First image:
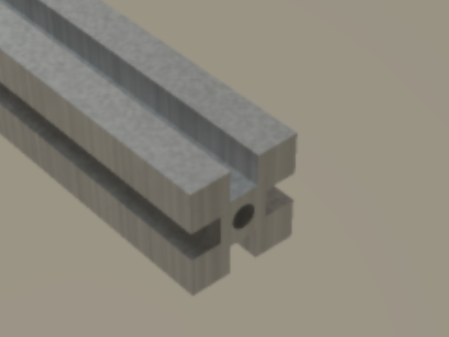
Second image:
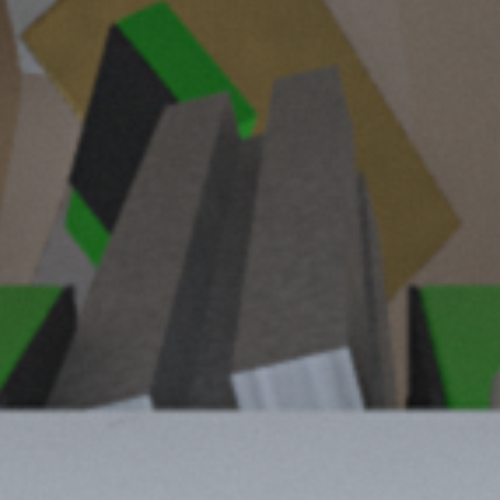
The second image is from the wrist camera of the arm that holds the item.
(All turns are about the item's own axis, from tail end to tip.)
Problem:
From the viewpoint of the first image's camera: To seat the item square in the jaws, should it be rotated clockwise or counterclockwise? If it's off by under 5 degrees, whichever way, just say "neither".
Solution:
Counterclockwise
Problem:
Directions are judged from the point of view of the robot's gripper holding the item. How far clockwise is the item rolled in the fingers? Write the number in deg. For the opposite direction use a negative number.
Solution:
-14
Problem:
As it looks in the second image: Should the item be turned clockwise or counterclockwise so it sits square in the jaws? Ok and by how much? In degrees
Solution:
14 degrees clockwise
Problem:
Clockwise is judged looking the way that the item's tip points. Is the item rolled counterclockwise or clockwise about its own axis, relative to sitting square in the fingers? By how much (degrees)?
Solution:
14 degrees counterclockwise
